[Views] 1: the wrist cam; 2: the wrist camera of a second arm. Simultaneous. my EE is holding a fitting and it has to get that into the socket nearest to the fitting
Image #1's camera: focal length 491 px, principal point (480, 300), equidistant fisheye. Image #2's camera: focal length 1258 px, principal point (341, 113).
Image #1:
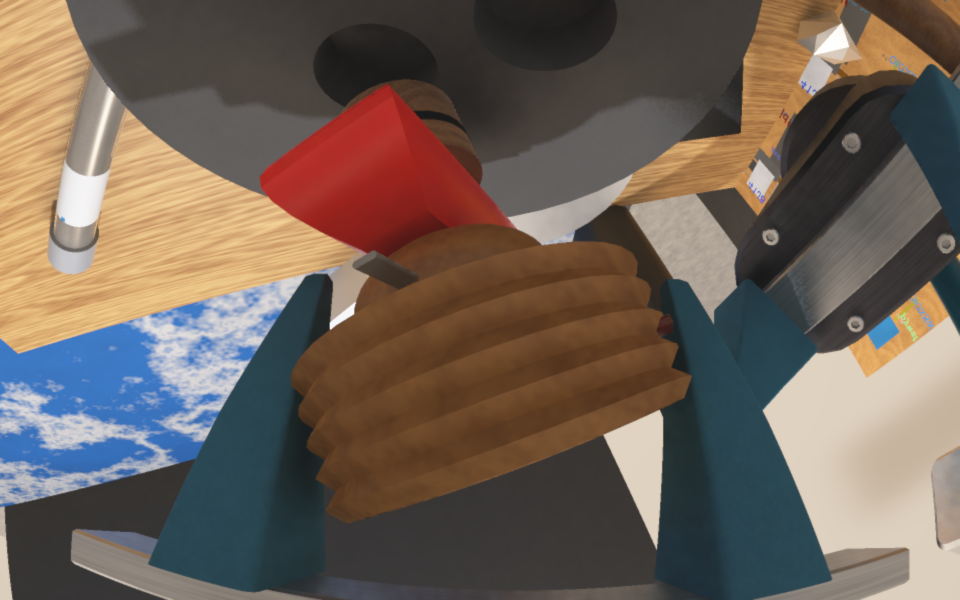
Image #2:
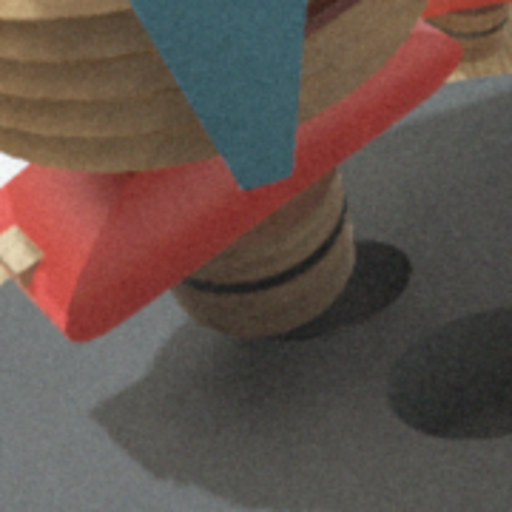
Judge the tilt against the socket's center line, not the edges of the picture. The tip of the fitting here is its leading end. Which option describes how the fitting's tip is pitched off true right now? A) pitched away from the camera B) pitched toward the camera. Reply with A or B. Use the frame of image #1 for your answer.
A

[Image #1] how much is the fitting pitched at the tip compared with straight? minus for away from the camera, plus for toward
-6°

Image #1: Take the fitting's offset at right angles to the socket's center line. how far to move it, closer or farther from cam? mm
closer, 5.3 mm

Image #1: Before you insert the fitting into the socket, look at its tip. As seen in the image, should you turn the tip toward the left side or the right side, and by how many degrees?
The right side, 20 degrees

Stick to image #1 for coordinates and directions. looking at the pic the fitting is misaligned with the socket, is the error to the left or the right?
to the right

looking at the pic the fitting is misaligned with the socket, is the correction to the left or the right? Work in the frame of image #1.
to the left

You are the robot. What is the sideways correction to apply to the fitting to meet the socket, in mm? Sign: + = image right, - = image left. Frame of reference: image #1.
-5.5 mm
